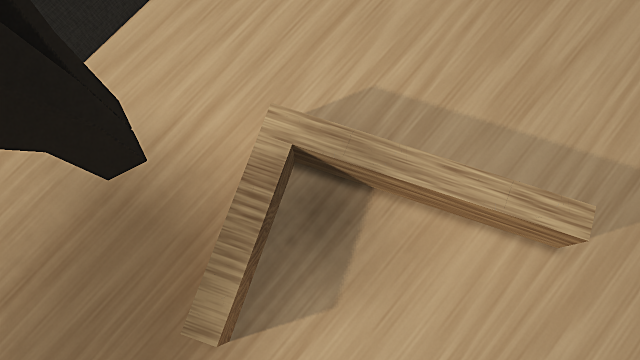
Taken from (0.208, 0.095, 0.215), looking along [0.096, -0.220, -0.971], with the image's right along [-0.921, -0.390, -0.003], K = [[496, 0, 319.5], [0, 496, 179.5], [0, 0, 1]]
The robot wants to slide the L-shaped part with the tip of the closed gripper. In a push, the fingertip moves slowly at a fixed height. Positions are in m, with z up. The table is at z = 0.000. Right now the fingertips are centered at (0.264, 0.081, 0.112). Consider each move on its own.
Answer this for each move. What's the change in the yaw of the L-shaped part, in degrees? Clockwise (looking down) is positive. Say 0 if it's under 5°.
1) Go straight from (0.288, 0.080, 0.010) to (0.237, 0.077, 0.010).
-10
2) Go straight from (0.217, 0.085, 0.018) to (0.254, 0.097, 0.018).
9
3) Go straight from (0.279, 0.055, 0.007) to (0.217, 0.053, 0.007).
0
